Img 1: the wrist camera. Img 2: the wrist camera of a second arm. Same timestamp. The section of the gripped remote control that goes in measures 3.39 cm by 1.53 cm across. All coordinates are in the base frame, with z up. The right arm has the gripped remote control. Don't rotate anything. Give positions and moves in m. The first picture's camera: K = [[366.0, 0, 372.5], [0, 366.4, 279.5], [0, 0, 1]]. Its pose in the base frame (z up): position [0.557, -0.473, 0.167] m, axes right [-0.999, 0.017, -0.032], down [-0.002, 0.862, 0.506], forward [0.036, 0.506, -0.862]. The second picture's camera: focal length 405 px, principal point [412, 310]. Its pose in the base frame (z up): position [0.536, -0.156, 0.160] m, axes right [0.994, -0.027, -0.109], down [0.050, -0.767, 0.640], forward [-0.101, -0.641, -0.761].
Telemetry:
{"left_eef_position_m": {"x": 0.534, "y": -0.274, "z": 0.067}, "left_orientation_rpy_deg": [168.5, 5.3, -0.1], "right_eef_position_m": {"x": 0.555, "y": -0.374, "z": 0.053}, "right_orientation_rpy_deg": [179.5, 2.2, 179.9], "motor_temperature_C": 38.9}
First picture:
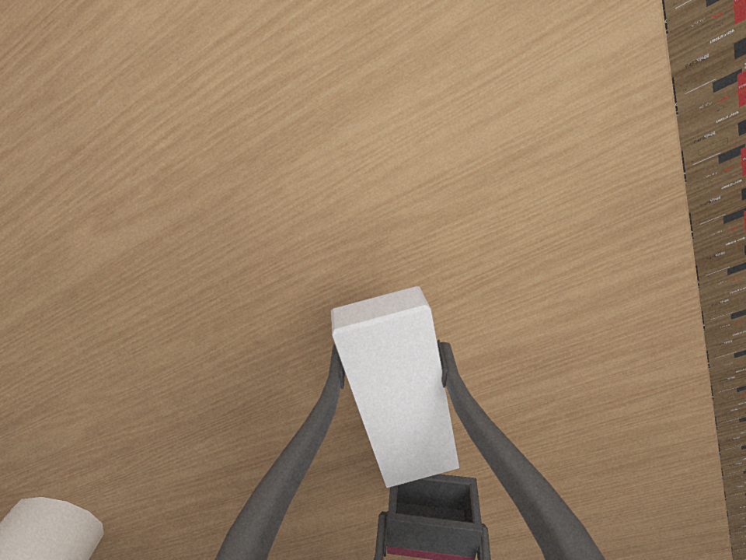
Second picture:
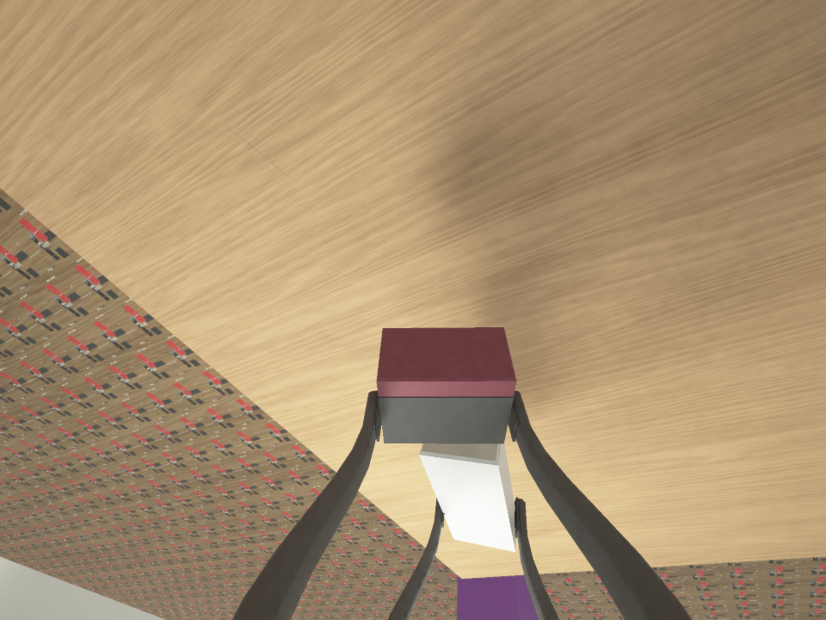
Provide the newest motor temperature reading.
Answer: 38.9 C
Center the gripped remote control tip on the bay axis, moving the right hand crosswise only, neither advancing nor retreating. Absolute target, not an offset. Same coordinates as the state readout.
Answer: {"x": 0.547, "y": -0.374, "z": 0.056}
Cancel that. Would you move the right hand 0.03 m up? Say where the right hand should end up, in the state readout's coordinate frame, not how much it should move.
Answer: {"x": 0.555, "y": -0.374, "z": 0.083}
